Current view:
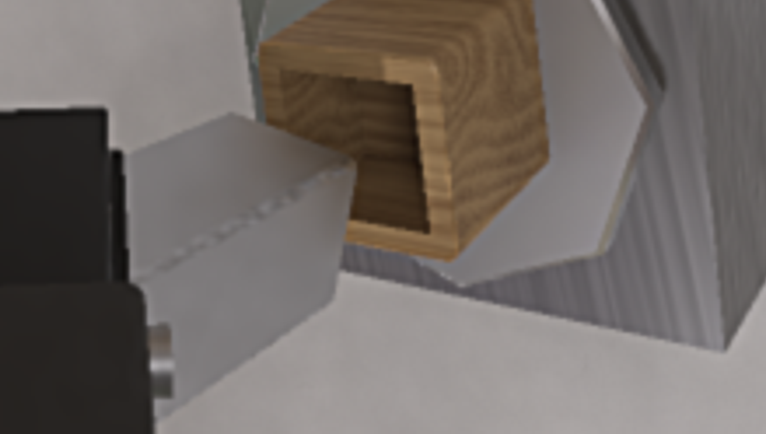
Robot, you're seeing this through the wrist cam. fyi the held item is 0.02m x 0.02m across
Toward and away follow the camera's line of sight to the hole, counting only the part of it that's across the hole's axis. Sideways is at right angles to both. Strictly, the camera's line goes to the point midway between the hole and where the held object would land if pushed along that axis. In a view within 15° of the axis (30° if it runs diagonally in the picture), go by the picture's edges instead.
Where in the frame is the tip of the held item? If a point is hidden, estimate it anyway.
(277, 206)

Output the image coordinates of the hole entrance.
(352, 149)

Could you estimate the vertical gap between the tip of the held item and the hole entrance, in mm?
12.1 mm

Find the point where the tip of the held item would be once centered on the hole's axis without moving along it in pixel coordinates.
(306, 186)

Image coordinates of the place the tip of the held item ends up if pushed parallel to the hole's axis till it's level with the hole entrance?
(324, 169)

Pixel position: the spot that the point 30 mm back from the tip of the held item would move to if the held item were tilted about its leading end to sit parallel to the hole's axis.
(139, 317)

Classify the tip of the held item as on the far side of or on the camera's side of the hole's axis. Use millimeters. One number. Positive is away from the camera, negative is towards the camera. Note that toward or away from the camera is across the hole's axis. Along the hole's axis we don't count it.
6.1

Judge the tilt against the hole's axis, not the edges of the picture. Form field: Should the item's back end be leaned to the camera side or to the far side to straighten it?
The back end should be leaned 10° to the far side.

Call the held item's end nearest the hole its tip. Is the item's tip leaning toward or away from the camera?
It's leaning away from the camera.

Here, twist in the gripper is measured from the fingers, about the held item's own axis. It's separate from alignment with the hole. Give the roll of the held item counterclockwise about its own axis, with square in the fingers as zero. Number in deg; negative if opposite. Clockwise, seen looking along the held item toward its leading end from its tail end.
0

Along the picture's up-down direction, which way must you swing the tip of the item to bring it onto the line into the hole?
Upward

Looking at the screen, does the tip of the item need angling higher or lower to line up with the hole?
Higher

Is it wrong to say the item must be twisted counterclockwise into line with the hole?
No
